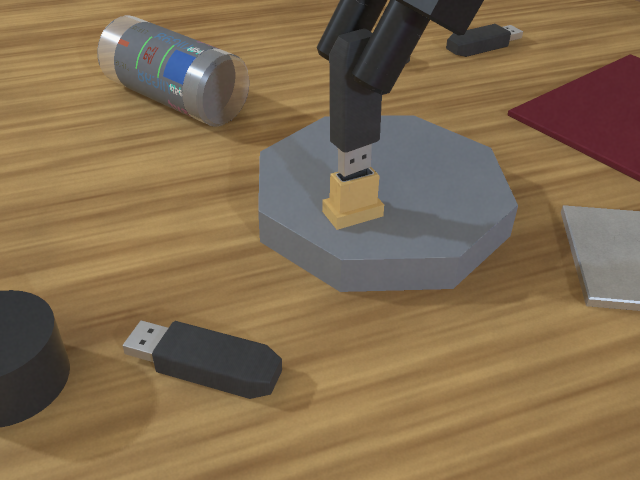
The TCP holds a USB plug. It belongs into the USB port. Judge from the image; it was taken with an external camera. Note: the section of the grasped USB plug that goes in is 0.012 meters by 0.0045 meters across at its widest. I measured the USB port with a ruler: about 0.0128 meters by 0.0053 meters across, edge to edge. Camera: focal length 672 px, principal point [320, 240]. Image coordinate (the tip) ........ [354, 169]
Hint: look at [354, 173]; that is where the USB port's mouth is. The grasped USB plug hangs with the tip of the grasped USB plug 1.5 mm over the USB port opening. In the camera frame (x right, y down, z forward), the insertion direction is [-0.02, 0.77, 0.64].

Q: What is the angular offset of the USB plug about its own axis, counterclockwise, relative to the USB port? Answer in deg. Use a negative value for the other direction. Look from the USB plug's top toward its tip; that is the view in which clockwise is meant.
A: 6
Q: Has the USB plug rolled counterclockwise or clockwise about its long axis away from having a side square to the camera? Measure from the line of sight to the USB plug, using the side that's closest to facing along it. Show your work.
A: Across its tip, its midline runs from [340, 174] to [367, 164]
Square to the camera, that would run from [338, 168] to [370, 169]
So it's rolled about 34° counterclockwise
Answer: Counterclockwise
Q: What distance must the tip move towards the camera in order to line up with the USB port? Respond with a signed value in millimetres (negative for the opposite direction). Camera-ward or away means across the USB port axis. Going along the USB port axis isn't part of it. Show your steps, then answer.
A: Tip at [354, 169], USB port at [354, 173]
Gap along the axis ≈ 1.5 mm
Pushed straight in, it lands at [354, 172]
Its miss has a component of 1.2 px away from the camera
Scale that way ≈ 1.52 px/mm
Offset = 1.2 / 1.52 = 0.8 mm
Answer: 0.8
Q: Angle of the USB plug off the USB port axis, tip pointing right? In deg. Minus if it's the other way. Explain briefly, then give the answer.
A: Tip at [354, 169]
50 mm back along its center line: [356, 39]
If it were straight, that would be at [361, 38]
The difference has a component of 5.0 px left
At about 3.12 px/mm, that's 5.0 / 3.12 = 1.6 mm
Its top leans asin(1.6 / 50) = 2° that way, so its tip points right
Answer: 2
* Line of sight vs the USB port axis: 56°
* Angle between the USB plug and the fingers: 33°
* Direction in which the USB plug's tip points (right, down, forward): [0.02, 0.76, 0.64]
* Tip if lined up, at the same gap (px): [355, 170]
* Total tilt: 2°
